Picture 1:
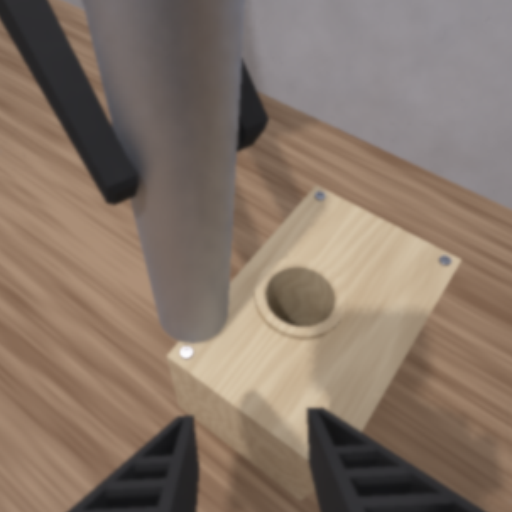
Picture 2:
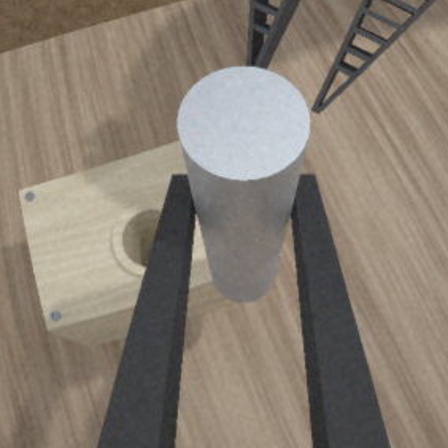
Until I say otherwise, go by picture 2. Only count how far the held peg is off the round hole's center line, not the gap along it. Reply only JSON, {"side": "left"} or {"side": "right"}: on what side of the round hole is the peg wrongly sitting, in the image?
{"side": "right"}
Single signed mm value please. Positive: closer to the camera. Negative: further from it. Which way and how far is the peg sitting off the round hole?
27.6
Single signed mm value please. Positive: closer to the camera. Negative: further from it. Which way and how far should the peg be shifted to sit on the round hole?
-27.6
